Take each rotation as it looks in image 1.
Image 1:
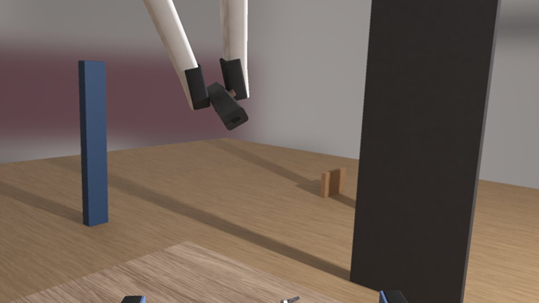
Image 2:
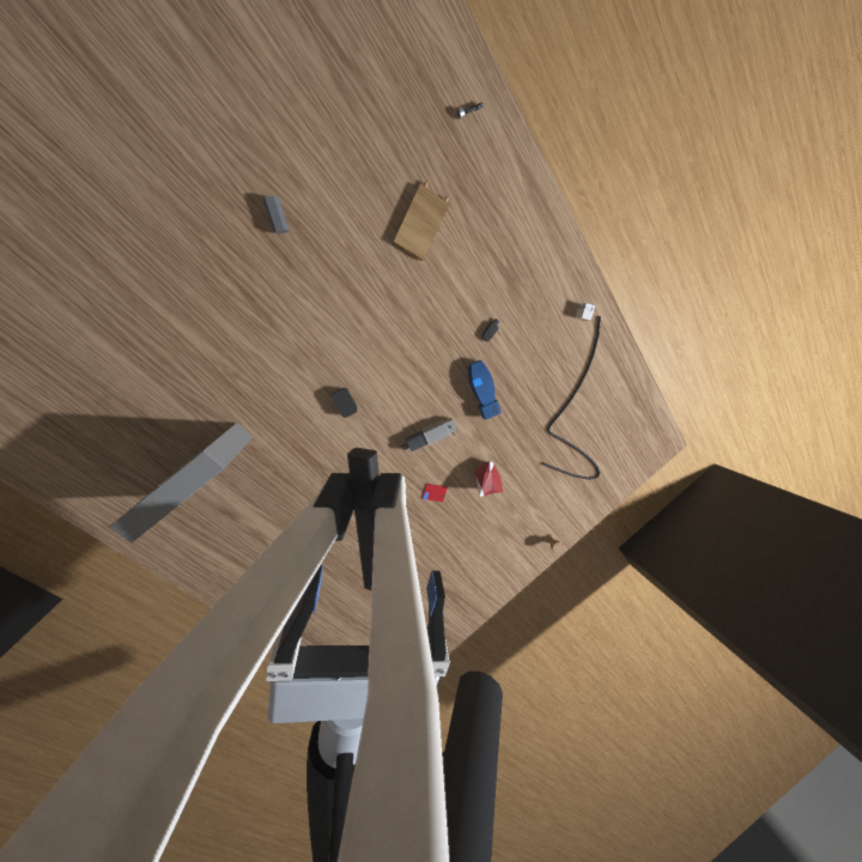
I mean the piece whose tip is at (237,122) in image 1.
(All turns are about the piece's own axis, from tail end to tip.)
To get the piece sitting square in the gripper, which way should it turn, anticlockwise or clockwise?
Clockwise

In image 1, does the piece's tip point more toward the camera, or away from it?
Toward

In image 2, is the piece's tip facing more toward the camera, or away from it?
Away

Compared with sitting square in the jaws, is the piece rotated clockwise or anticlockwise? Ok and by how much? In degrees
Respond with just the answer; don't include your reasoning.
Anticlockwise, 17°
